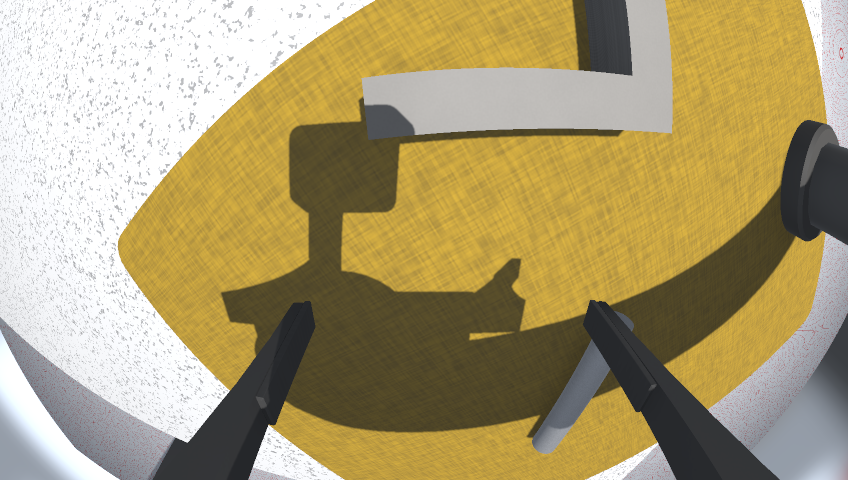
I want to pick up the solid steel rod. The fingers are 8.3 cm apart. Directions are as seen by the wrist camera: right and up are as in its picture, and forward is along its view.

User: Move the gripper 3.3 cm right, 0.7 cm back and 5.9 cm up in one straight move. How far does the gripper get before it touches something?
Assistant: All the way

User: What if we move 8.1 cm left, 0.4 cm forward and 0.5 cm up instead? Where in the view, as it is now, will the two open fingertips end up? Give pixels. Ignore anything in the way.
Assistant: [138, 283] and [324, 298]

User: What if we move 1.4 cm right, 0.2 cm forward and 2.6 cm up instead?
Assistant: [358, 224] and [619, 228]

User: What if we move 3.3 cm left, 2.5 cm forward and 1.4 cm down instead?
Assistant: [258, 330] and [471, 338]

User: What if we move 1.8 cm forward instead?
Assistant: [329, 303] and [563, 302]
